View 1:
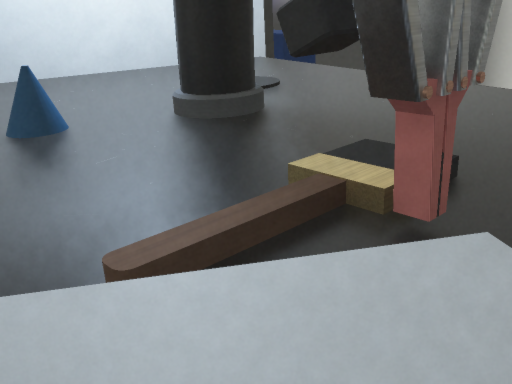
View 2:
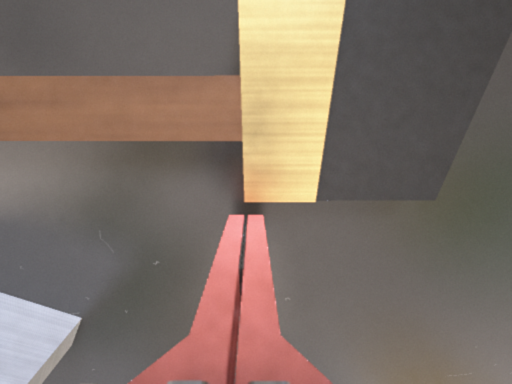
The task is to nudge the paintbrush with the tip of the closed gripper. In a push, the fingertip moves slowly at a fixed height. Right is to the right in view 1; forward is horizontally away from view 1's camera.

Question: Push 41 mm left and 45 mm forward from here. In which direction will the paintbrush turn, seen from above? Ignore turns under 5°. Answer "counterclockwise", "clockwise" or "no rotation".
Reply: no rotation
